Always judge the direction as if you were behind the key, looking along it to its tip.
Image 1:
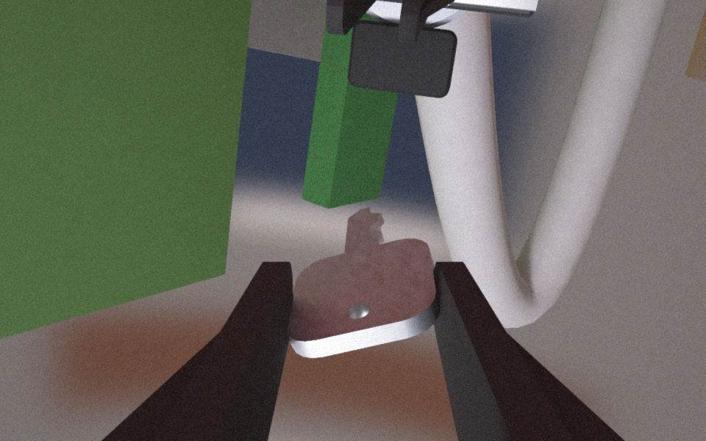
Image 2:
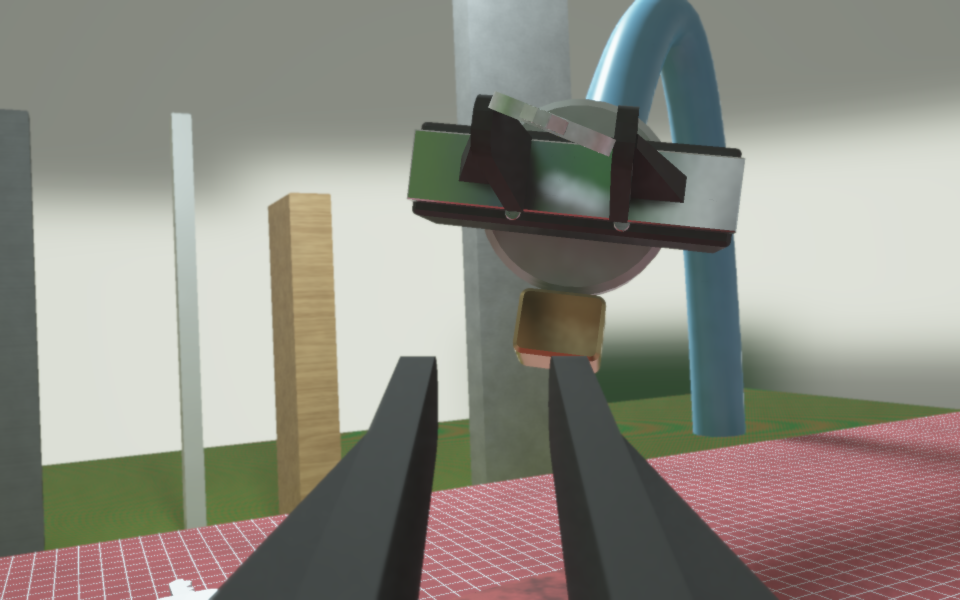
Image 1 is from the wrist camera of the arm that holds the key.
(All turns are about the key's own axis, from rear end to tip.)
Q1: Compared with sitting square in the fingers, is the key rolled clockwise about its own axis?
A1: No
